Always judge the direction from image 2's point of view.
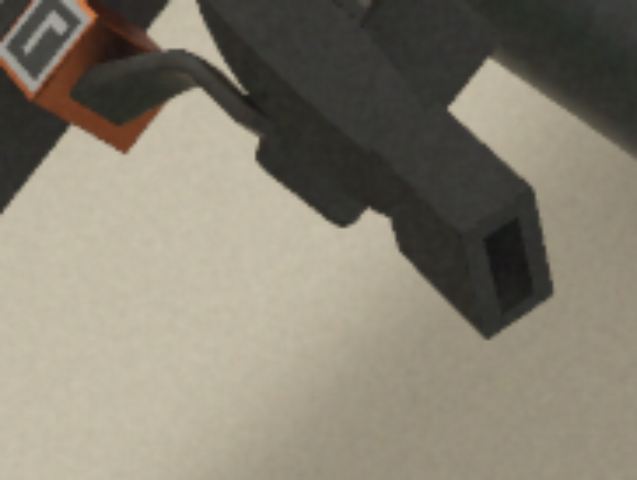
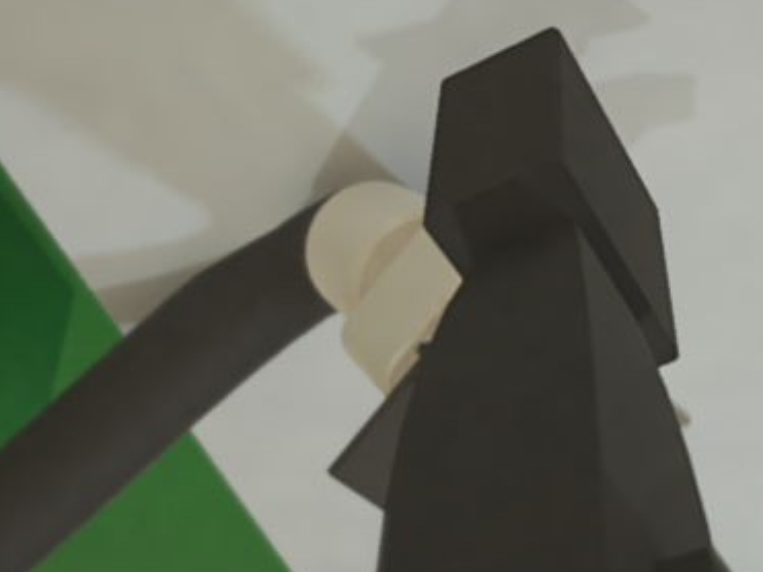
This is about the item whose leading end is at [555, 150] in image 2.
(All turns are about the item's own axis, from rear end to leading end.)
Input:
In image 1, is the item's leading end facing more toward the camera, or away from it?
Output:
toward
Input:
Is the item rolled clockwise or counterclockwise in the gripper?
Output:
counterclockwise
